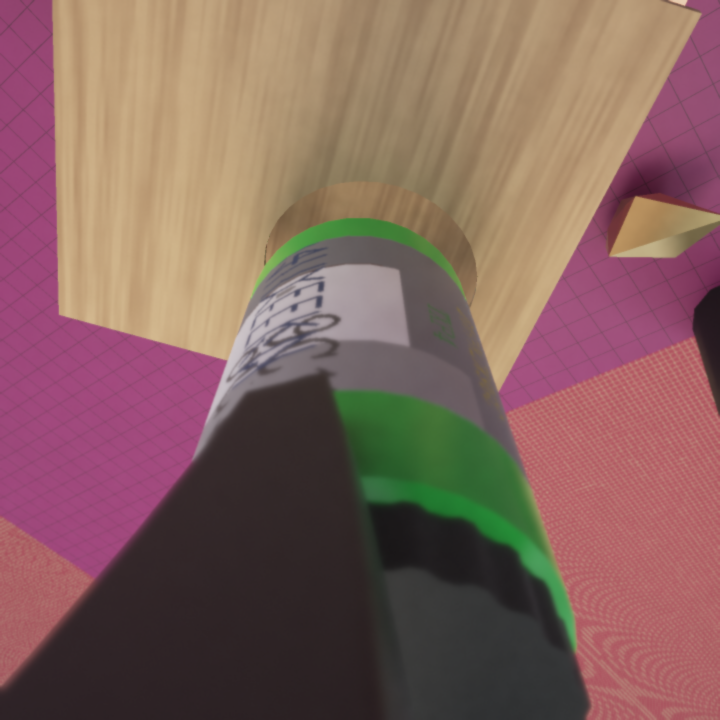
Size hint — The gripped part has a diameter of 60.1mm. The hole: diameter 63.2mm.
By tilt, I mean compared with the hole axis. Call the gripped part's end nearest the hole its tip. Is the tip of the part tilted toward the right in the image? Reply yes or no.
no

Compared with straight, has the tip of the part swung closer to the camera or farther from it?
farther

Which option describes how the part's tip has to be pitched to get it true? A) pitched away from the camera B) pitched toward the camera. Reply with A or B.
B

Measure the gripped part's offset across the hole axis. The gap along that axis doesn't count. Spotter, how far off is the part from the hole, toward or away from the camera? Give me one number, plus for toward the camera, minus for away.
-0.9 mm

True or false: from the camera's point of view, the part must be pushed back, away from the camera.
False
